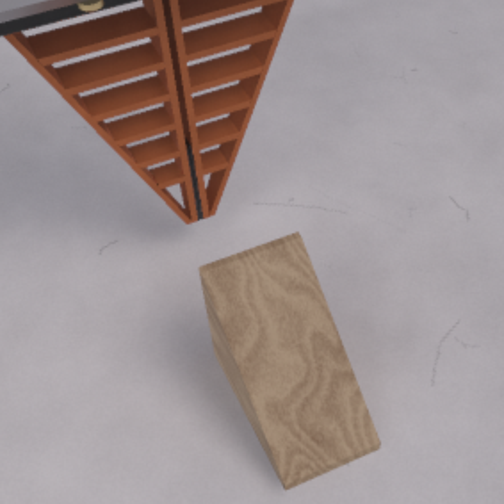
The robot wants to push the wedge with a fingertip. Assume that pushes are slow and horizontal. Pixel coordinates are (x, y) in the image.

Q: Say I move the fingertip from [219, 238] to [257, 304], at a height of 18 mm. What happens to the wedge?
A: It slides along with almost no turn.
